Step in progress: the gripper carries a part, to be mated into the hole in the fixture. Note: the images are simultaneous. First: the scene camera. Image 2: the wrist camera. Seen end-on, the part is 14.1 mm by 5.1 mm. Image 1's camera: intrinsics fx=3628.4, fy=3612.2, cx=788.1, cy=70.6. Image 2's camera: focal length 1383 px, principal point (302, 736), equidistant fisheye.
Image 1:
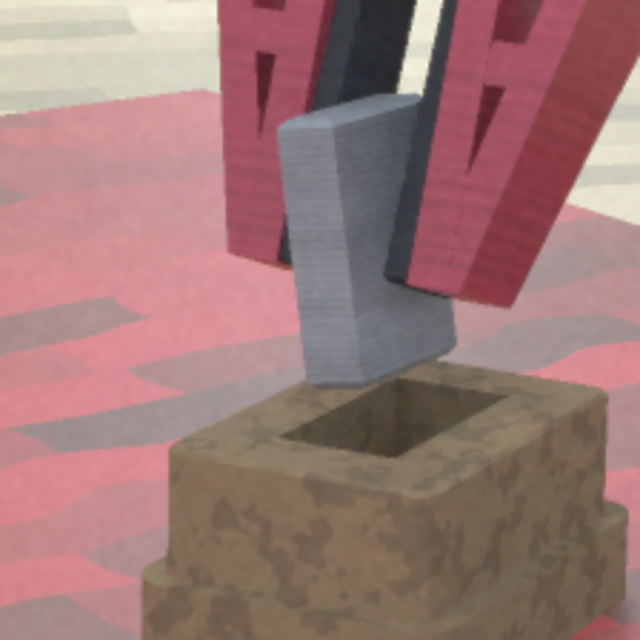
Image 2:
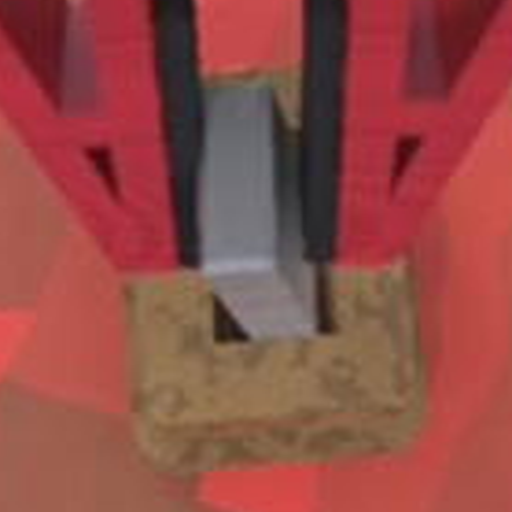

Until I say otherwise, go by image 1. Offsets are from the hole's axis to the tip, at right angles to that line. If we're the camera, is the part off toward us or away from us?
toward us

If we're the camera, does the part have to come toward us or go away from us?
away from us

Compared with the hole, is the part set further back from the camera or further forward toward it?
Further forward

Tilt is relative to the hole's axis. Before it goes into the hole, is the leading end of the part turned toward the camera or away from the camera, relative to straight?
toward

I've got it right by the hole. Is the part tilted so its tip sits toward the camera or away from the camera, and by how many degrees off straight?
Tip toward the camera, 6.1°

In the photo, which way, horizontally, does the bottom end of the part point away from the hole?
Right

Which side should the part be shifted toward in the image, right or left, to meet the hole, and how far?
Right, 1 mm

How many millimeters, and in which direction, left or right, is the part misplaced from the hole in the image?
1 mm, left
